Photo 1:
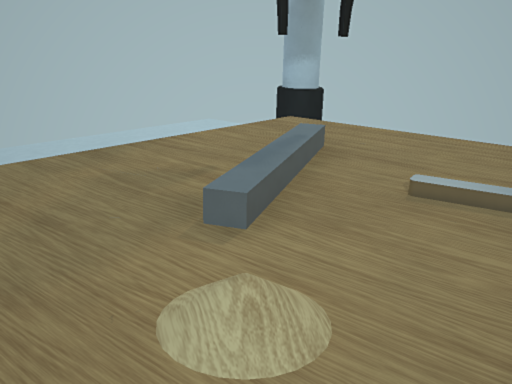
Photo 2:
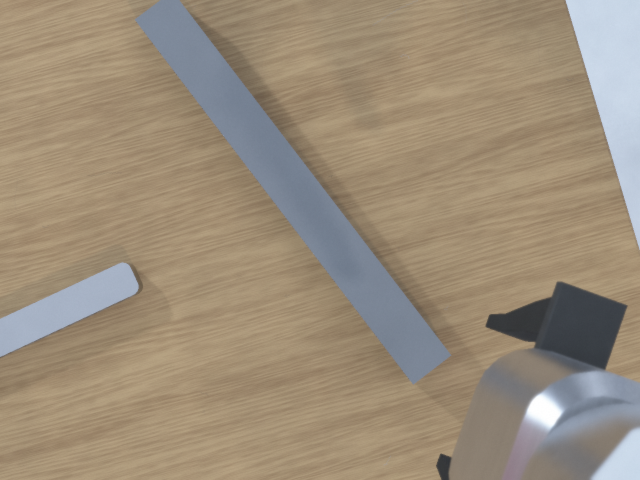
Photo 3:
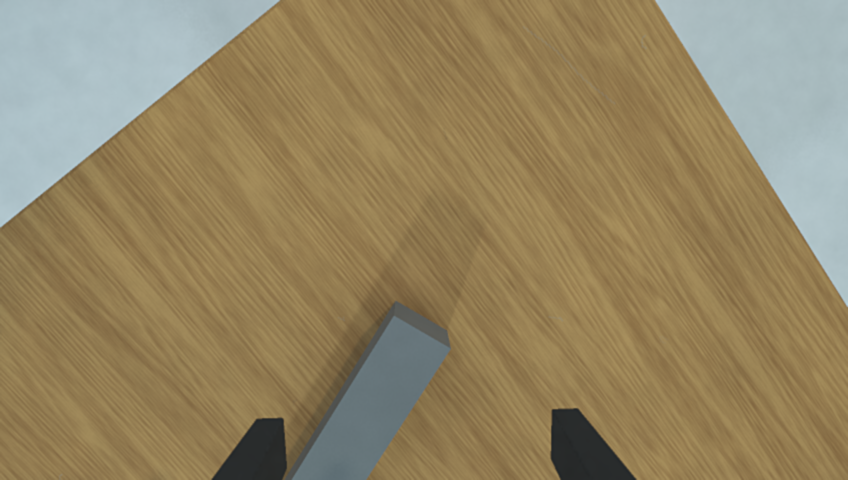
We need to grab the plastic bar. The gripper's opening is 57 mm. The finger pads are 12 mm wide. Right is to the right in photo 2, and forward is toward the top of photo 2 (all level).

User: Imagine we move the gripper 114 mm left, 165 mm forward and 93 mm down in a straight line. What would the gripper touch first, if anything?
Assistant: The plastic bar
